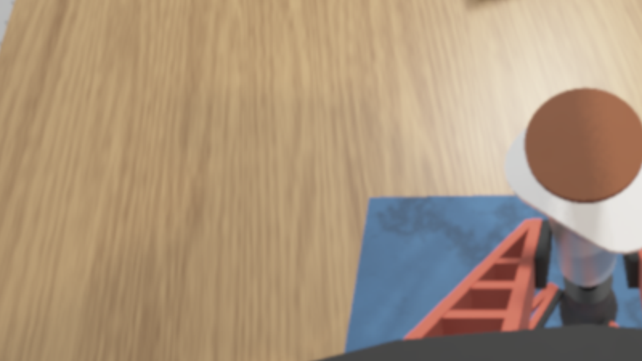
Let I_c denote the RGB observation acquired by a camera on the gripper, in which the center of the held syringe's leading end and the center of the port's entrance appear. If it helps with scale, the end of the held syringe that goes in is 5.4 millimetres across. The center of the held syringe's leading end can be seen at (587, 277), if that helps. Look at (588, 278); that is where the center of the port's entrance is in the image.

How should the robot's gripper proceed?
It's lined up and straight, so guide it straight in.
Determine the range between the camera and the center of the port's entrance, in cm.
16.2 cm
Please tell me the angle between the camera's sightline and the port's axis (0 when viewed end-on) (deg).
11°
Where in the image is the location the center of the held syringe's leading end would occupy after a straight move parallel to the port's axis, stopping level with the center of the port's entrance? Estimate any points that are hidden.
(587, 278)
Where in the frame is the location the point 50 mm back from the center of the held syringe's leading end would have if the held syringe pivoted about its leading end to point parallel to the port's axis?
(586, 222)
